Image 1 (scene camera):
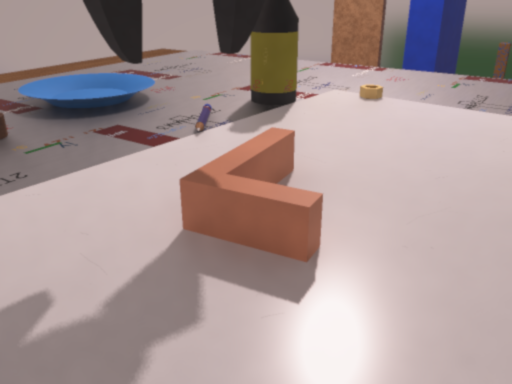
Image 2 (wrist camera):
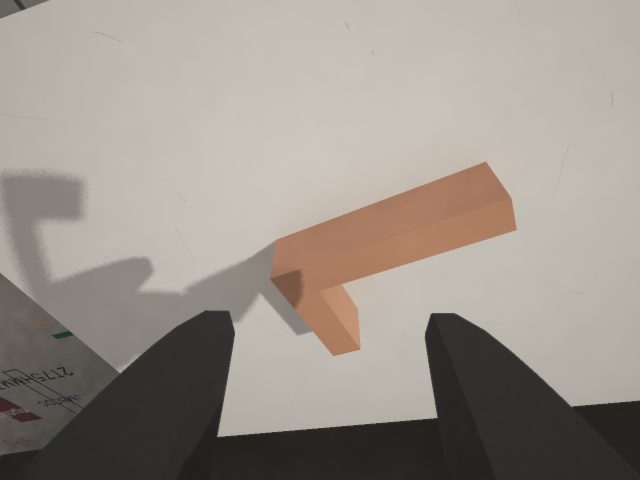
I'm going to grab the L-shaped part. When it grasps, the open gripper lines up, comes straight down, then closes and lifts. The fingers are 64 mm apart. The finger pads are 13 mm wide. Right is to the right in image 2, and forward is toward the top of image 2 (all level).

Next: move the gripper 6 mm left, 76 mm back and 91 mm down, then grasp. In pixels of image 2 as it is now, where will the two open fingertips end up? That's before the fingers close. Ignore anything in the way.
(270, 279) and (367, 280)

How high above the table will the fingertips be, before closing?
6 mm

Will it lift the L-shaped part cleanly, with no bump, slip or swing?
Yes.

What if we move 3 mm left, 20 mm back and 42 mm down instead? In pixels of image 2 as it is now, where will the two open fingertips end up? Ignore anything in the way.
(252, 272) and (393, 273)

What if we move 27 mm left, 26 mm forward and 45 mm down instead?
(174, 179) and (343, 179)

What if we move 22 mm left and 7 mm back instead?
(172, 332) and (358, 335)

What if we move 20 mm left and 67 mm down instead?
(219, 204) and (355, 205)
